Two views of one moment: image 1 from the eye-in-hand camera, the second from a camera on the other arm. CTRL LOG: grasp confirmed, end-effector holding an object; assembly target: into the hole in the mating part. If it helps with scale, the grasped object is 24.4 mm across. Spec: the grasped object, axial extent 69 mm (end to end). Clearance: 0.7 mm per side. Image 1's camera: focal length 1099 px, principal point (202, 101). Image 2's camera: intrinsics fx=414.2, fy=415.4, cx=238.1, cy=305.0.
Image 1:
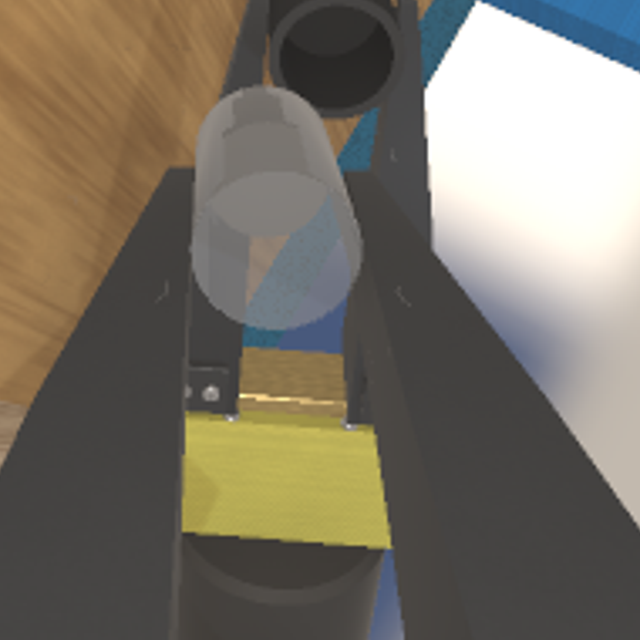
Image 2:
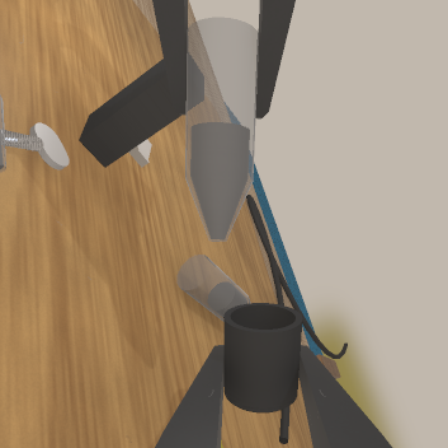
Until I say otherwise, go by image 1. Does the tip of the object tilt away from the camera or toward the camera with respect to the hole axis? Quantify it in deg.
Away, 10°
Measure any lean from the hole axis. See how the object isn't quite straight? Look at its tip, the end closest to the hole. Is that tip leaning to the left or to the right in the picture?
Left
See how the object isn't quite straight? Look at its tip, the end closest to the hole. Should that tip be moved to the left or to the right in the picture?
Right
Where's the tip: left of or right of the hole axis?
Left
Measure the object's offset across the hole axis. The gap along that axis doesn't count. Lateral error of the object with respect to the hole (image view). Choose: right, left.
Left
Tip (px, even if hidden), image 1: (257, 116)
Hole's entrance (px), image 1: (336, 58)
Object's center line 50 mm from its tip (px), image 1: (269, 204)
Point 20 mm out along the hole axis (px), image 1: (341, 96)
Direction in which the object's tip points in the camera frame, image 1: [0.01, -0.26, 0.96]
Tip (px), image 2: (217, 241)
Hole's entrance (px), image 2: (262, 316)
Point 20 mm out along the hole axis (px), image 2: (264, 267)
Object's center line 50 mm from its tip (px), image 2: (221, 96)
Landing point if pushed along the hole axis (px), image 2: (218, 317)
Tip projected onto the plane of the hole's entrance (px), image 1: (258, 57)
